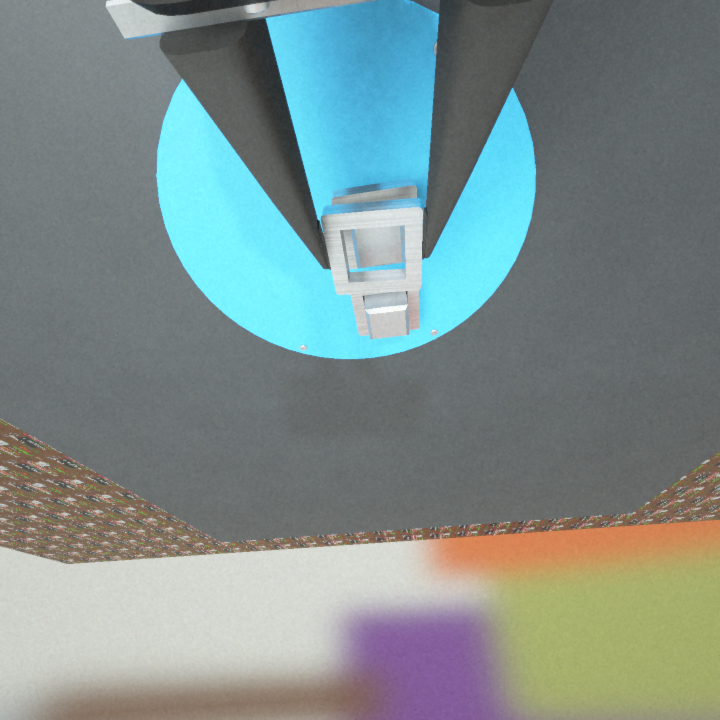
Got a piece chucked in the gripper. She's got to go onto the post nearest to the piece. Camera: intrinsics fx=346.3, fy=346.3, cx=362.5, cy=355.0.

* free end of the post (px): [379, 246]
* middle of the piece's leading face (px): [375, 245]
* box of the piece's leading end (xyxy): [322, 196, 421, 284]
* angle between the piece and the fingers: 71.8°
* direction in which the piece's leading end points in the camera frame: [0.05, -0.76, 0.65]
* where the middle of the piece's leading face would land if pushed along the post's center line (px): [374, 234]
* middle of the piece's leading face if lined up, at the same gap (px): [380, 257]
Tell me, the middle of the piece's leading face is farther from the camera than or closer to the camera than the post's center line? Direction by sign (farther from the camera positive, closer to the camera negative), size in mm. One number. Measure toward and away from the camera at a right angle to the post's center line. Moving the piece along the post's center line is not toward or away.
-6.3
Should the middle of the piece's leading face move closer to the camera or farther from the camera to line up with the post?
farther
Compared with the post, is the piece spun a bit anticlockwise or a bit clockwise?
clockwise
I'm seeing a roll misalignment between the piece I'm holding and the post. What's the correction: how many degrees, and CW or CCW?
1.7° CCW
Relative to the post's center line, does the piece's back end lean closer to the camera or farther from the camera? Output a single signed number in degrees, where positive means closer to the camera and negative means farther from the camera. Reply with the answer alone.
-0.4
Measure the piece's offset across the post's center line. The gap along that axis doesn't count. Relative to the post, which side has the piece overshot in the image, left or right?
Left
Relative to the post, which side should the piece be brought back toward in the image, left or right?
Right
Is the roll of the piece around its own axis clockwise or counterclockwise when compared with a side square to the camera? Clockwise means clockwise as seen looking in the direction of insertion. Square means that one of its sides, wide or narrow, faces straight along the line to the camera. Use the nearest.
counterclockwise
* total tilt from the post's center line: 4.4°
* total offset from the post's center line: 6.6 mm
